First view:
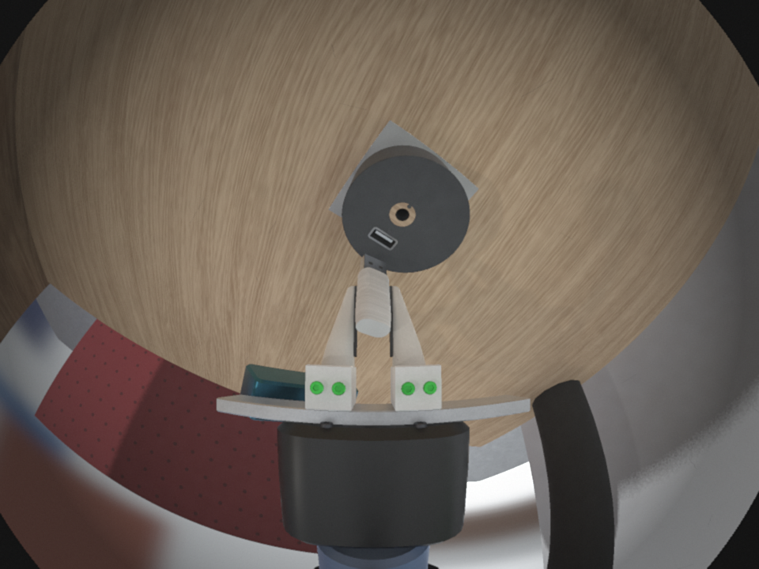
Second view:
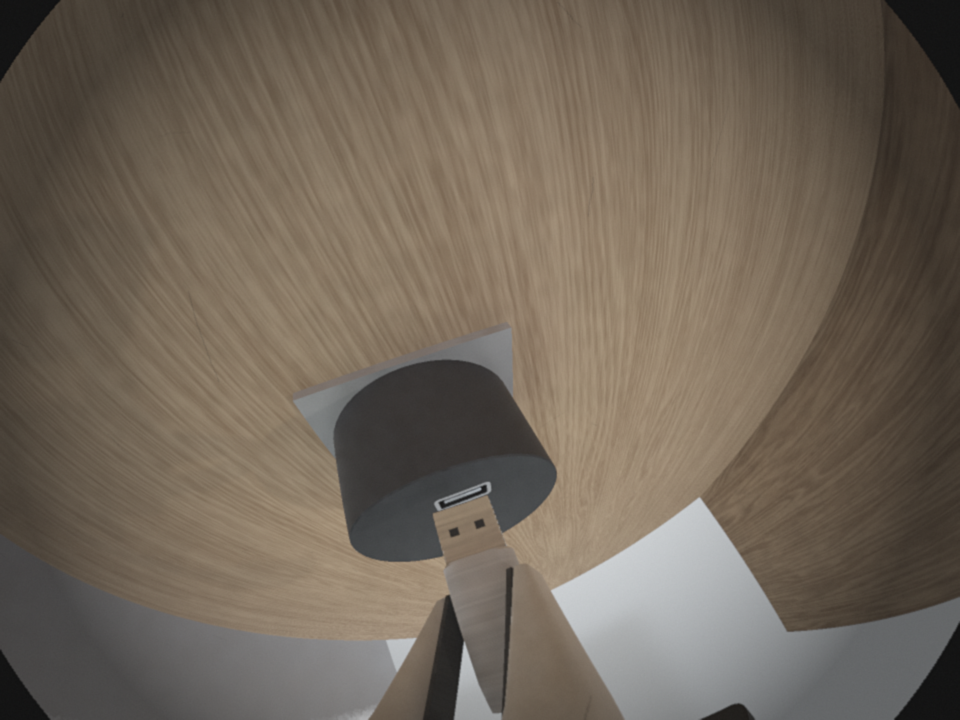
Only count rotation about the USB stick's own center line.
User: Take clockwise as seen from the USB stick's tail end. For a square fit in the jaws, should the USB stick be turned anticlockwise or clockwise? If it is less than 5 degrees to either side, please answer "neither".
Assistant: anticlockwise

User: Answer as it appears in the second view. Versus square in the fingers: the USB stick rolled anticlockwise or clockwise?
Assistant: clockwise

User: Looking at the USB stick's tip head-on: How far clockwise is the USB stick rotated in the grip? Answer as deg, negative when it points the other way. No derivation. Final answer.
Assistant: -28
